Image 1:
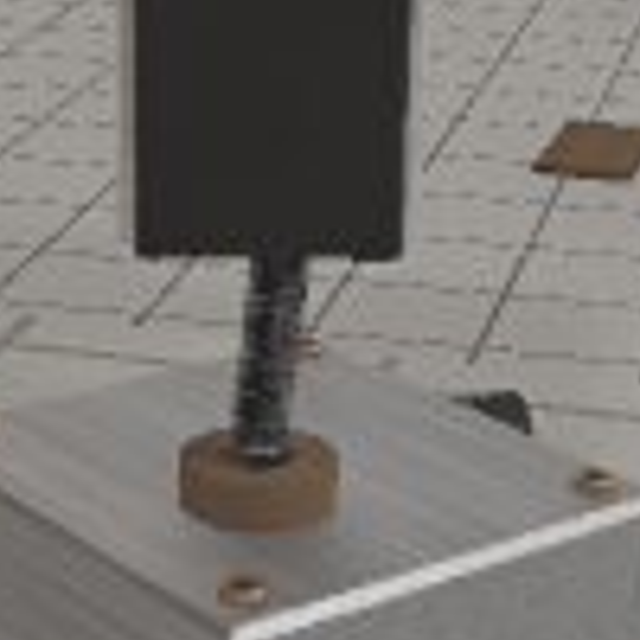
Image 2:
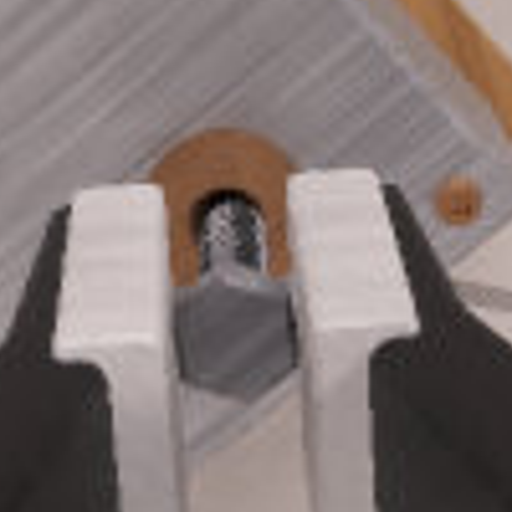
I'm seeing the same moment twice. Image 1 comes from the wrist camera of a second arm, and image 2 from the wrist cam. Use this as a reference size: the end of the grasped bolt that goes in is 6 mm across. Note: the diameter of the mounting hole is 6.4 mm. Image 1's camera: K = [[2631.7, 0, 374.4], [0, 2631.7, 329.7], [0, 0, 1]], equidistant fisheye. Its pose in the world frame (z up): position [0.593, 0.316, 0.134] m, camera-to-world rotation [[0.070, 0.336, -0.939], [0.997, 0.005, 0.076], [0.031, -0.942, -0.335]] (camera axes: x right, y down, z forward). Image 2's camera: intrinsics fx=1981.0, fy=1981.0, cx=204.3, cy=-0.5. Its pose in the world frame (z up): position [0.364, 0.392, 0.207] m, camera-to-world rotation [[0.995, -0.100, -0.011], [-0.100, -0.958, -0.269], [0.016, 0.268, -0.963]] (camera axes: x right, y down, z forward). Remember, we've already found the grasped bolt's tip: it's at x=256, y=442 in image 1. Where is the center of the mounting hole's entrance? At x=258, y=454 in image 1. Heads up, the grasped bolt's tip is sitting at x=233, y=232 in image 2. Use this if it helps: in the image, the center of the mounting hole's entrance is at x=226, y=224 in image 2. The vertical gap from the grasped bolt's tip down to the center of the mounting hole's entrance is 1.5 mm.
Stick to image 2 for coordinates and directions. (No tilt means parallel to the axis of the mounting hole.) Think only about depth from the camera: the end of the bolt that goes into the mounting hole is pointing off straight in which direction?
Away from the camera

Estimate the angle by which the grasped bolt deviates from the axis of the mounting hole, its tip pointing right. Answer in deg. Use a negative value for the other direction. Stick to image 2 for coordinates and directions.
1
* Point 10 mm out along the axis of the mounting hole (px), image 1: x=260, y=355
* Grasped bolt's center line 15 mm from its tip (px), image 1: x=276, y=292
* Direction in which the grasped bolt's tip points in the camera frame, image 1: [-0.14, 0.94, 0.31]
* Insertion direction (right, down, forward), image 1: [-0.03, 0.94, 0.33]
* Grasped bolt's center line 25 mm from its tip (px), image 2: x=235, y=321
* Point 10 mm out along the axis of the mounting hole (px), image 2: x=229, y=268
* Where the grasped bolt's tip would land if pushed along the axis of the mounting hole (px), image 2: x=233, y=226
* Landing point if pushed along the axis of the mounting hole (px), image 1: x=256, y=457

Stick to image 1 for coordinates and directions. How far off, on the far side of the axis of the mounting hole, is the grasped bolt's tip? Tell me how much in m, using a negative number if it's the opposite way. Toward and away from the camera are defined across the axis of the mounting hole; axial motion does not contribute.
-0.001

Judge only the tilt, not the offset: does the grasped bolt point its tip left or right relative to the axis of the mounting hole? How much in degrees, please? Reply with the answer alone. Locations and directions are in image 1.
Left, 6°
